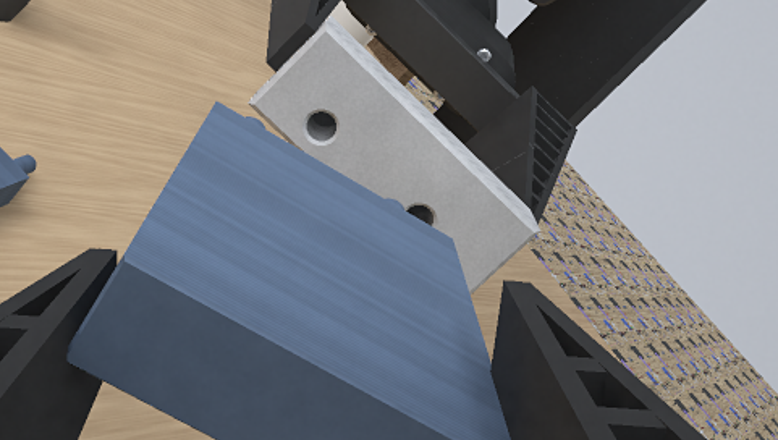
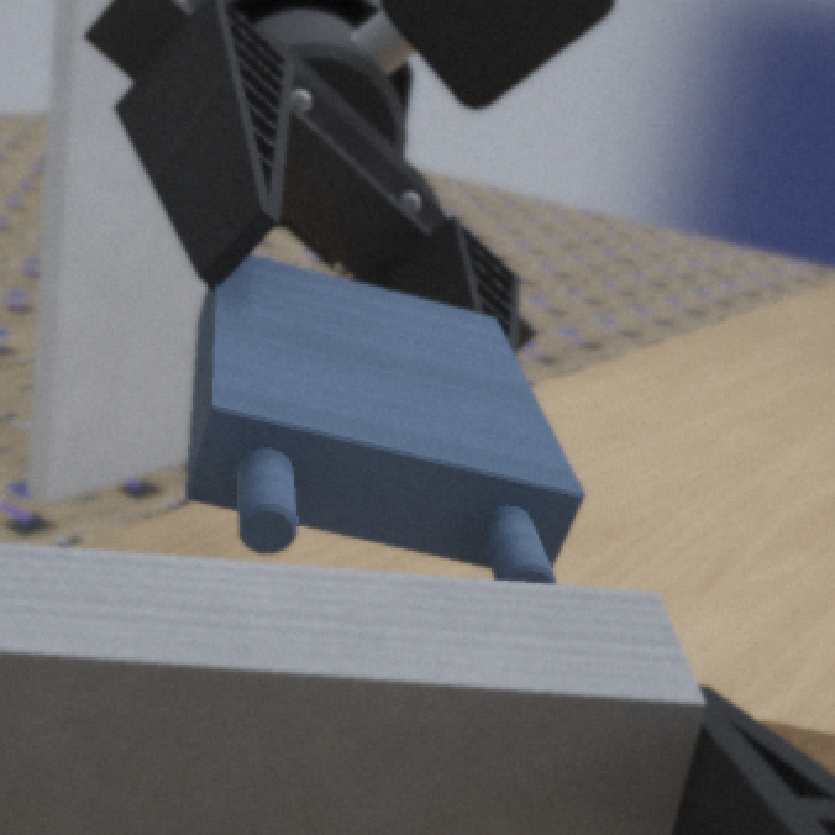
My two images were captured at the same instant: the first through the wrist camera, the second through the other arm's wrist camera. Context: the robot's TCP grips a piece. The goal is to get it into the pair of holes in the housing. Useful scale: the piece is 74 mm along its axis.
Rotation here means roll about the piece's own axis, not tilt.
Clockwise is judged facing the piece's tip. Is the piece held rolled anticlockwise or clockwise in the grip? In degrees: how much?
Anticlockwise, 27°
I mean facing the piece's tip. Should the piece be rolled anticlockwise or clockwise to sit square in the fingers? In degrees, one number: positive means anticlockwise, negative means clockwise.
-27
